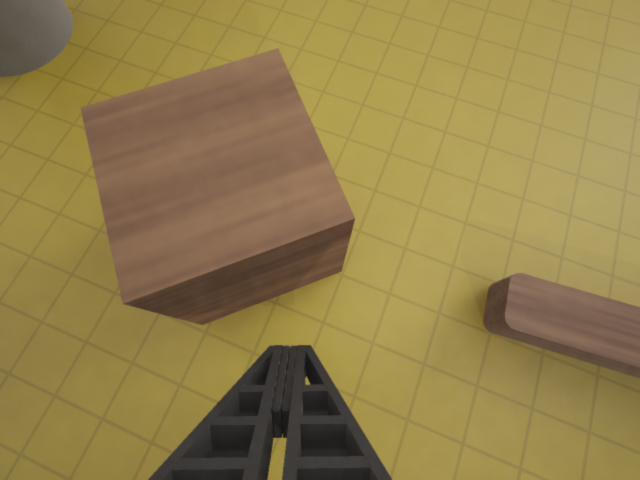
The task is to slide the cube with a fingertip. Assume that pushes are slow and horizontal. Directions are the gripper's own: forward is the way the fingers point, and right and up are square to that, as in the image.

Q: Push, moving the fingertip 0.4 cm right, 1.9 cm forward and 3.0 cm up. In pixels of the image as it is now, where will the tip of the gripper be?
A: (302, 254)

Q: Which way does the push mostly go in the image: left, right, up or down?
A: up

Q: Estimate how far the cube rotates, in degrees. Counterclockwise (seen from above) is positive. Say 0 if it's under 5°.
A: 14
